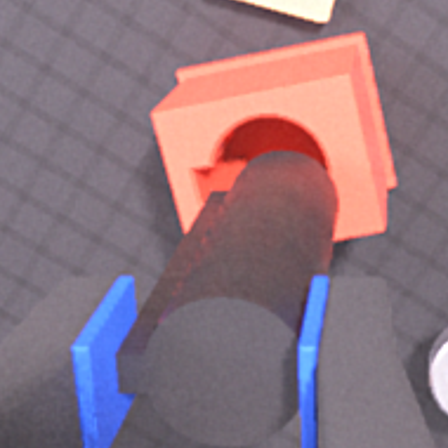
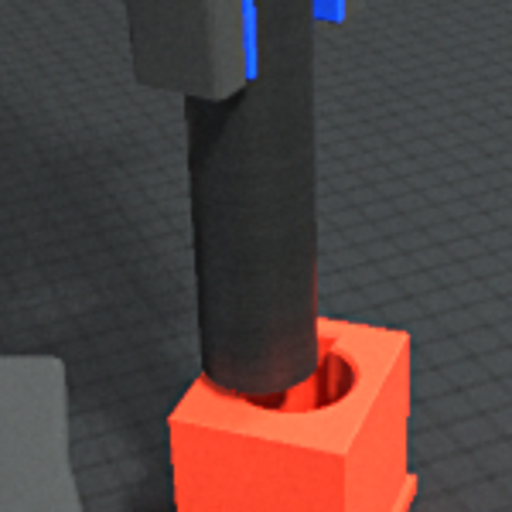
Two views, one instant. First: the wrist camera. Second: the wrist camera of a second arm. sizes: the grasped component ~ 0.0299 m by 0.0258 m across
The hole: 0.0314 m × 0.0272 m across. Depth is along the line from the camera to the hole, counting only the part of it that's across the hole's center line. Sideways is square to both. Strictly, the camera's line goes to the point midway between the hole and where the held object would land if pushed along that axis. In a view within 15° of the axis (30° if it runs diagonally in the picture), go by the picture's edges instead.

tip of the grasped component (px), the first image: [284, 203]
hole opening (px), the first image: [270, 173]
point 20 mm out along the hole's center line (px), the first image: [259, 199]
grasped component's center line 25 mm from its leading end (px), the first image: [272, 238]
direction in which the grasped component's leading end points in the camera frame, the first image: [0.00, -0.31, 0.95]
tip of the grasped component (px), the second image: [259, 359]
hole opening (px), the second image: [292, 373]
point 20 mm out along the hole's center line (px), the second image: [290, 296]
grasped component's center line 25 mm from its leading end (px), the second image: [255, 261]
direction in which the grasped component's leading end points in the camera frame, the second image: [0.07, 0.86, 0.51]
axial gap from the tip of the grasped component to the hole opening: 3.7 mm
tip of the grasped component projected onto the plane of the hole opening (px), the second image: [260, 374]
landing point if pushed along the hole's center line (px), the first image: [286, 198]
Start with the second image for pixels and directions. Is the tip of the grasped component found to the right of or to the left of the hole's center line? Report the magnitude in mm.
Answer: 7.2 mm left
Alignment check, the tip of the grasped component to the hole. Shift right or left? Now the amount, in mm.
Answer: 7.2 mm right
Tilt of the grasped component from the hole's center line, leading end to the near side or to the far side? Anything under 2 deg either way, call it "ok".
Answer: ok
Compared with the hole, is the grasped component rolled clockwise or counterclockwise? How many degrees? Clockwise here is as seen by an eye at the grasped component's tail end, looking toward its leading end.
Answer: 11 deg clockwise
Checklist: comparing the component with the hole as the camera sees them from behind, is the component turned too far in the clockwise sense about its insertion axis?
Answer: Yes
